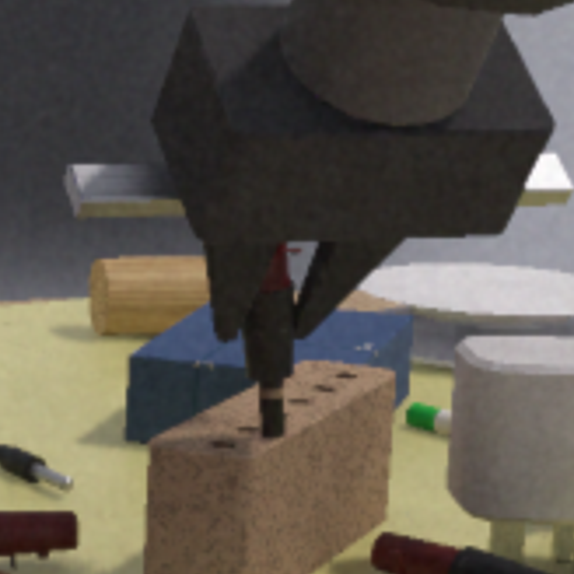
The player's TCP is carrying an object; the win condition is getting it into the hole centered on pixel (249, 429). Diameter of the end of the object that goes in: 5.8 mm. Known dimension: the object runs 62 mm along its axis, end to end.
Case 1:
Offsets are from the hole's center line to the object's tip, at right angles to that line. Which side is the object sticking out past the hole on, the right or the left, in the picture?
right
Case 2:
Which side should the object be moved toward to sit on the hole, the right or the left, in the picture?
left
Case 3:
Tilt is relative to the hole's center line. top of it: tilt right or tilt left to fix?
right
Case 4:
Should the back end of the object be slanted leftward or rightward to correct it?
It should be slanted rightward.
